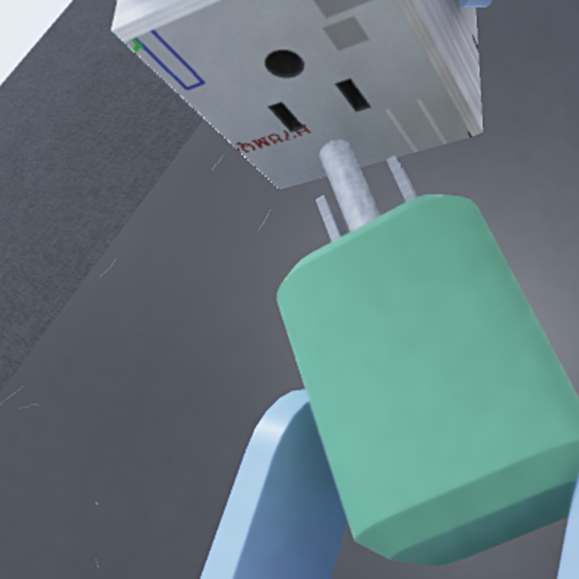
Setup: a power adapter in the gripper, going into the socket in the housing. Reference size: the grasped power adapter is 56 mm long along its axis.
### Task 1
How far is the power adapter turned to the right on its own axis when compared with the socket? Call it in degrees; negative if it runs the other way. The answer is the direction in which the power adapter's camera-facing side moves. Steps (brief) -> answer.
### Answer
Across its tip, its midline runs from (309, 191) to (389, 146)
Matched to the socket, that would run from (311, 193) to (388, 144)
So it's rolled about 4° to the right
Answer: 4
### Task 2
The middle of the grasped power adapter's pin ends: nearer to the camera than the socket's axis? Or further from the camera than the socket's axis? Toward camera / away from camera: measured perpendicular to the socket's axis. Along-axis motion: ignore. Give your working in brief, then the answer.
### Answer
Tip at (349, 169), socket at (303, 87)
Gap along the axis ≈ 14.3 mm
Pushed straight in, it lands at (351, 95)
Its miss has a component of 5.1 px further from the camera
Scale that way ≈ 4.21 px/mm
Offset = 5.1 / 4.21 = 1.2 mm
Answer: further
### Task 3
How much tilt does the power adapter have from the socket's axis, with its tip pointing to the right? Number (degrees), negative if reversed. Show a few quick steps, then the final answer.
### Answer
Tip at (349, 169)
50 mm back along its center line: (480, 475)
If it were straight, that would be at (337, 503)
The difference has a component of 136.8 px to the right
At about 8.14 px/mm, that's 136.8 / 8.14 = 16.8 mm
Its back end leans asin(16.8 / 50) = 20° that way, so its tip points to the left
Answer: -20
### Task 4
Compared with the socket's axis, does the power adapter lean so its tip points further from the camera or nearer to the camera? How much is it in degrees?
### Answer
7 degrees further
